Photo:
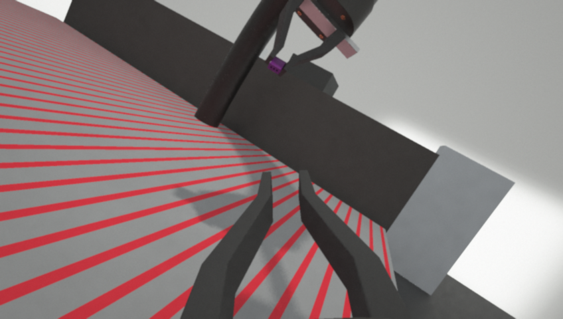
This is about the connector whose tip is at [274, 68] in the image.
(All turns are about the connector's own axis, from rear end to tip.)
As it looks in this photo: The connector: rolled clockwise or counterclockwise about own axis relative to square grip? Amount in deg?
counterclockwise, 15 degrees

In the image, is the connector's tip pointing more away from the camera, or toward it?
toward

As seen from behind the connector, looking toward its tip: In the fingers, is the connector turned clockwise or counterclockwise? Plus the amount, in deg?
clockwise, 15 degrees
